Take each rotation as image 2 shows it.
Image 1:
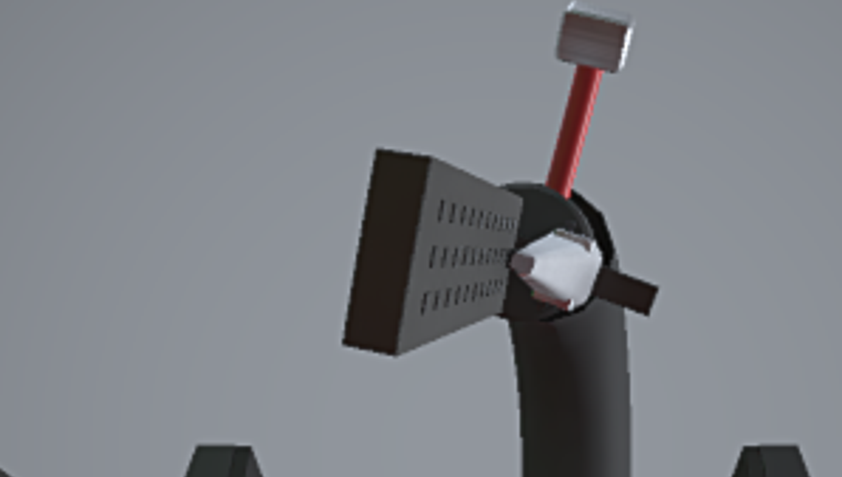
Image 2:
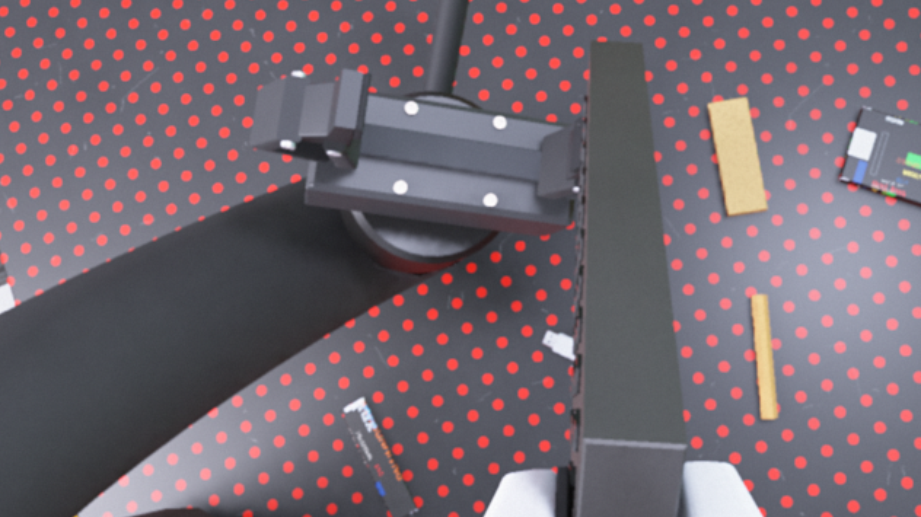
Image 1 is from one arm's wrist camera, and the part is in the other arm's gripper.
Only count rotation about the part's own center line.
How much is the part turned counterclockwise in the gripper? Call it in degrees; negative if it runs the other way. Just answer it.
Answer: -9
